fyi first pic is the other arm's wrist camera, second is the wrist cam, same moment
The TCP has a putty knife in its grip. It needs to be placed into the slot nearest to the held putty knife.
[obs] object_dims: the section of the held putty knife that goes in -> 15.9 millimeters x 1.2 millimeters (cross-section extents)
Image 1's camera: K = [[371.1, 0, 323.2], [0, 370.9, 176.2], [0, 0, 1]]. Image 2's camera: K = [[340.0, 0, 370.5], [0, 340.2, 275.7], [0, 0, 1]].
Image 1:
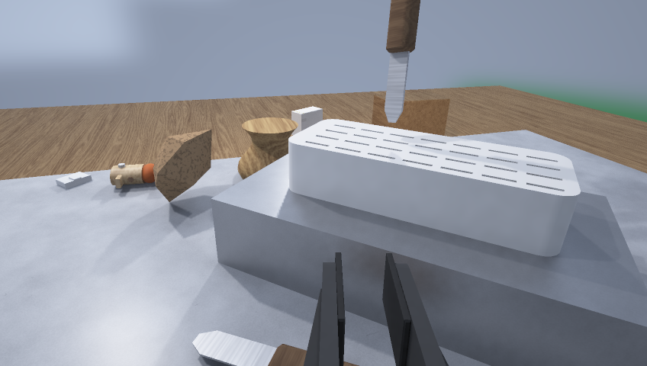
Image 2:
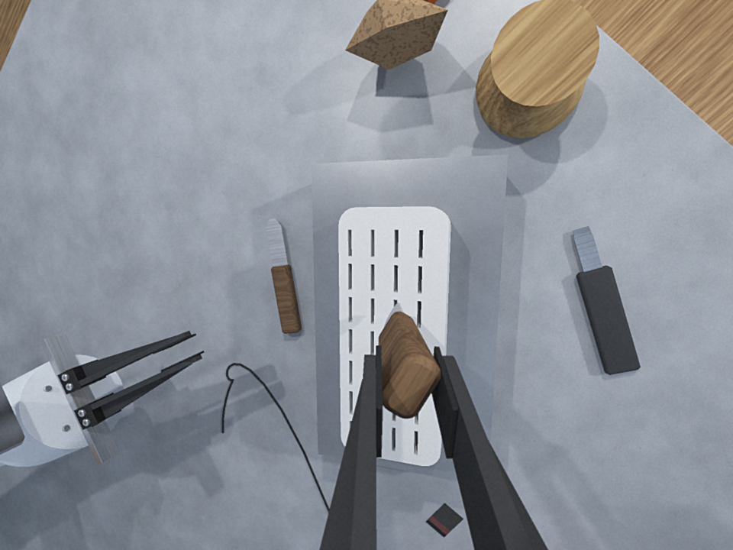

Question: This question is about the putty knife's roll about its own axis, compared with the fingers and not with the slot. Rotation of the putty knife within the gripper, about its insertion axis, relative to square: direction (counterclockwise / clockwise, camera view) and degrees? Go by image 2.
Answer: clockwise, 30.2°
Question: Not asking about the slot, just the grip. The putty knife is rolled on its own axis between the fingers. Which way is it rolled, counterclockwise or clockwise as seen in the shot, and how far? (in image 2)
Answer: Clockwise, 30.2°
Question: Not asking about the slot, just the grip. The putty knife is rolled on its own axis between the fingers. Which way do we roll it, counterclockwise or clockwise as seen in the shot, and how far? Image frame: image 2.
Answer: Counterclockwise, 30.2°
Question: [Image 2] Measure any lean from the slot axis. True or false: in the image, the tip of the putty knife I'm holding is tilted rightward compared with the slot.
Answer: False
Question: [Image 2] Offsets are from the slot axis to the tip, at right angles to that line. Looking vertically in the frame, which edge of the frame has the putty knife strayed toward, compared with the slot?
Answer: The top edge
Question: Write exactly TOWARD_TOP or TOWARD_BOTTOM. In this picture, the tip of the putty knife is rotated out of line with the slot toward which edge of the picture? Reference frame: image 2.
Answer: TOWARD_BOTTOM
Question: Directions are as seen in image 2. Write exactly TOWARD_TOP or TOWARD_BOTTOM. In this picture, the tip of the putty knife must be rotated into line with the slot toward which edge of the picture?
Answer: TOWARD_TOP
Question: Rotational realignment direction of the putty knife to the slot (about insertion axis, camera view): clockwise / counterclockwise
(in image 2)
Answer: counterclockwise
